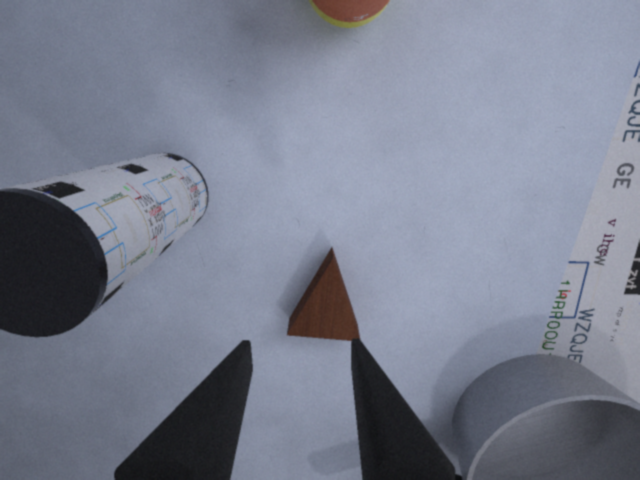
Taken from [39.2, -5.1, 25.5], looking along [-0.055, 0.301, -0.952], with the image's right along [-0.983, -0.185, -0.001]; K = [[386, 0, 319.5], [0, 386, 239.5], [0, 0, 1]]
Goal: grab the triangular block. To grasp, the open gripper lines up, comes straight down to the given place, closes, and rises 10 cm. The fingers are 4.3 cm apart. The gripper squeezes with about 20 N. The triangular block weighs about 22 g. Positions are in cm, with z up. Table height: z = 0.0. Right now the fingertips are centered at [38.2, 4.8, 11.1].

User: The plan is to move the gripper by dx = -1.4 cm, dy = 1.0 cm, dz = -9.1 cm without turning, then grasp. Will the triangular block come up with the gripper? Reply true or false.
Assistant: true

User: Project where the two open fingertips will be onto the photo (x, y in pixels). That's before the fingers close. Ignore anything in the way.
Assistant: [294, 290] and [358, 289]

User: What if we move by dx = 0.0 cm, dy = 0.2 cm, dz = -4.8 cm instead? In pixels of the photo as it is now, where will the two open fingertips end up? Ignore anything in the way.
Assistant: [266, 307] and [343, 306]

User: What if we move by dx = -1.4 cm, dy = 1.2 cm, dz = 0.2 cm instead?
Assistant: [280, 385] and [378, 384]

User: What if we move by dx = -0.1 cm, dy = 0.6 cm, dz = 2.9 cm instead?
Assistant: [238, 415] and [355, 413]

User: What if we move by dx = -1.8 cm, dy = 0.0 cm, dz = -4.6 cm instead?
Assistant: [298, 310] and [376, 309]

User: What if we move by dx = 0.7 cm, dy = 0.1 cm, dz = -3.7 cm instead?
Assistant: [250, 312] and [332, 311]

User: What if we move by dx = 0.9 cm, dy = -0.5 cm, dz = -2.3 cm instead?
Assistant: [243, 316] and [332, 315]

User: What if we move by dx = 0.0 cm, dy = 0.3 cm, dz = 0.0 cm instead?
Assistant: [251, 361] and [349, 360]
